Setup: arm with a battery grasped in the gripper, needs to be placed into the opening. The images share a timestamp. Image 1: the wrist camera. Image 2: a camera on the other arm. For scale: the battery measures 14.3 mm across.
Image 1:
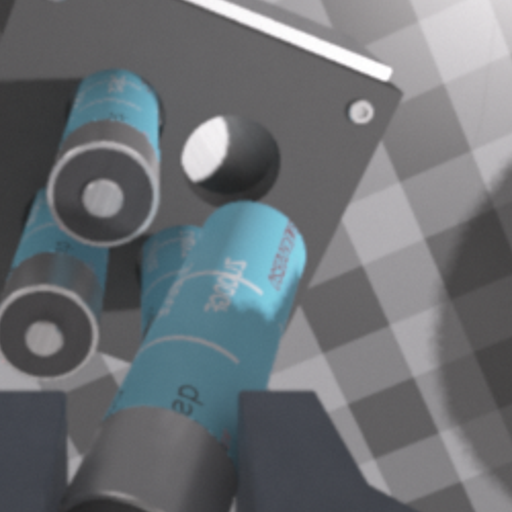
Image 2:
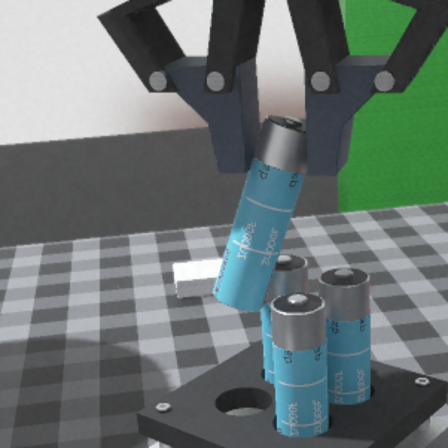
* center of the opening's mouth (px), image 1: (231, 163)
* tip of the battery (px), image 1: (252, 247)
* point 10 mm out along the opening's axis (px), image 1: (237, 183)
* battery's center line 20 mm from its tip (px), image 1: (215, 339)
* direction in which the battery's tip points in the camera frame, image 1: [0.32, -0.37, 0.87]
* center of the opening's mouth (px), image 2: (243, 401)
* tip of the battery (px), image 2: (237, 300)
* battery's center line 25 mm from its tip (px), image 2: (263, 215)
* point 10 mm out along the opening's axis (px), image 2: (241, 370)
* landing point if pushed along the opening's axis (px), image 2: (244, 399)
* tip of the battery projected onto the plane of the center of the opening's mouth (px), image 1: (231, 169)

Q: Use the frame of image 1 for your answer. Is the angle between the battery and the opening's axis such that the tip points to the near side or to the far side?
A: near side

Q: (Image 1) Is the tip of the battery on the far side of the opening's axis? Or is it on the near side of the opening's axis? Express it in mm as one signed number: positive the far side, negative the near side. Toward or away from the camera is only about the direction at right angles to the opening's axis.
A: 1.2

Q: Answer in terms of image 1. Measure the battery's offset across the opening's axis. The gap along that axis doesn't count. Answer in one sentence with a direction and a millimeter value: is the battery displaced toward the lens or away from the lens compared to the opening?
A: It is displaced 1.2 mm away from the lens.
